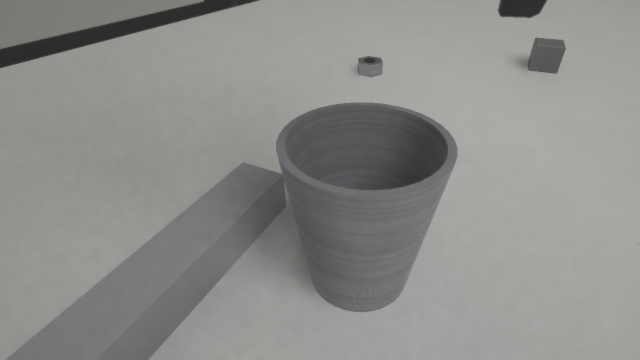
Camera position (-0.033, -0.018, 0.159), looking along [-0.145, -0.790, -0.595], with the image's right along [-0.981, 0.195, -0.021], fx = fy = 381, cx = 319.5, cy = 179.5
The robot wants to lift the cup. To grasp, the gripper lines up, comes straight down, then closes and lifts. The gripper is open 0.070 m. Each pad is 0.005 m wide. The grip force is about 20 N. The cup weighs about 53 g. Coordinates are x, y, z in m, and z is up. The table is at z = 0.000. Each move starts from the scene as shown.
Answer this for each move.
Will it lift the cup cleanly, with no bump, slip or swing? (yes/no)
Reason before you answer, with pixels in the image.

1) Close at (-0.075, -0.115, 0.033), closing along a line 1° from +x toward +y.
Open fingertips: (295, 290) and (456, 258)
Their height above the table: 0.033 m
Way in: clear.
The fingers overlap it by 0.046 m from their tips.
They only catch its edge, so the first finger pushes it aside.
Answer: no

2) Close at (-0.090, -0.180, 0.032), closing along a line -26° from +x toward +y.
Open fingertips: (307, 172) and (432, 189)
Their height above the table: 0.032 m
Way in: clear.
The fingers overlap it by 0.047 m from their tips.
They meet a corner or a slope.
That's too steep for friction to hold.
Answer: no
